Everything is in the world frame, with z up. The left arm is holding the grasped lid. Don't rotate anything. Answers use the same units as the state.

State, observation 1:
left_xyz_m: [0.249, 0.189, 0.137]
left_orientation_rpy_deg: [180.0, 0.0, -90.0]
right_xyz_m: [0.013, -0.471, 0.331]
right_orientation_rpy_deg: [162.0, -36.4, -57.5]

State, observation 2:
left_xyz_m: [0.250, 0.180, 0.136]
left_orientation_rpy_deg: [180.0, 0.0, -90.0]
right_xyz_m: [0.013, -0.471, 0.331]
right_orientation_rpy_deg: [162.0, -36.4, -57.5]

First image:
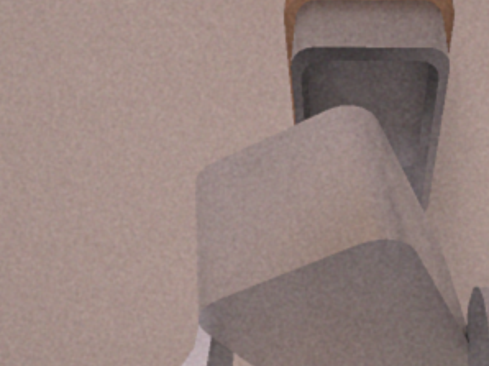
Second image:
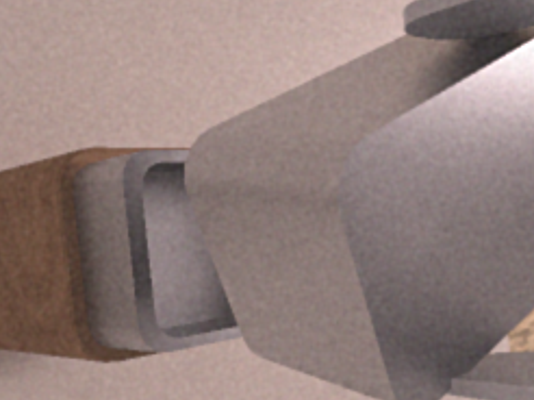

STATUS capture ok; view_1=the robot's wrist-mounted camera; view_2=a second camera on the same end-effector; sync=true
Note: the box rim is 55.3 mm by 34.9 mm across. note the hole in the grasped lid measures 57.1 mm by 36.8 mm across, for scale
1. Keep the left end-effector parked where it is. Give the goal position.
[0.250, 0.180, 0.136]

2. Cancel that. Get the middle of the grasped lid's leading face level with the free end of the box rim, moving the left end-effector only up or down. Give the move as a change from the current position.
[0.000, 0.000, -0.026]
